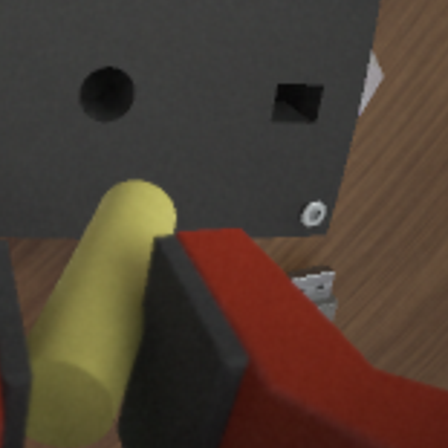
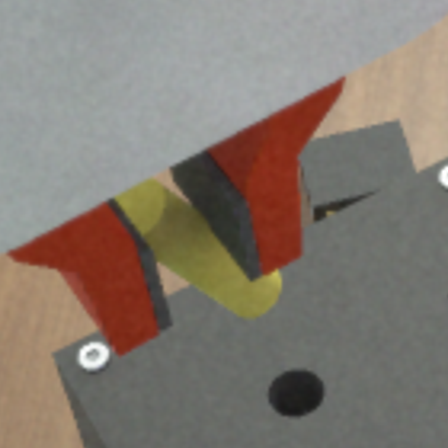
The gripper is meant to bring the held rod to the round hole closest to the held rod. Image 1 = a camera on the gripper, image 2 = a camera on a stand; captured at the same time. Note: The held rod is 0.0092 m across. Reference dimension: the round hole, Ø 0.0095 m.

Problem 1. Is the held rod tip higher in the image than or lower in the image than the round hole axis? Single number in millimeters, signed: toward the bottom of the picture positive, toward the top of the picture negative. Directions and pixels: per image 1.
+3.2
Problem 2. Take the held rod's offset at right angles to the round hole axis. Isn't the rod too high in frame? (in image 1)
No
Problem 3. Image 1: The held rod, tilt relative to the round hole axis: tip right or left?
Right
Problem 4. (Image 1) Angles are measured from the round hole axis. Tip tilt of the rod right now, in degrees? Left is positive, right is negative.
-25.3°
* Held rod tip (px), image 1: (136, 216)
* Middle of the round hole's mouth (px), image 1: (107, 95)
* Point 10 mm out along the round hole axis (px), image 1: (122, 116)
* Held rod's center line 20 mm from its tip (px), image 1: (98, 310)
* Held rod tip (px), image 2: (254, 289)
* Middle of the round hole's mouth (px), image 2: (296, 393)
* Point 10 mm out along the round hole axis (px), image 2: (289, 357)
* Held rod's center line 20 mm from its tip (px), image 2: (186, 242)
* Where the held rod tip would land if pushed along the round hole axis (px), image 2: (282, 420)
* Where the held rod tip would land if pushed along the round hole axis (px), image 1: (78, 114)
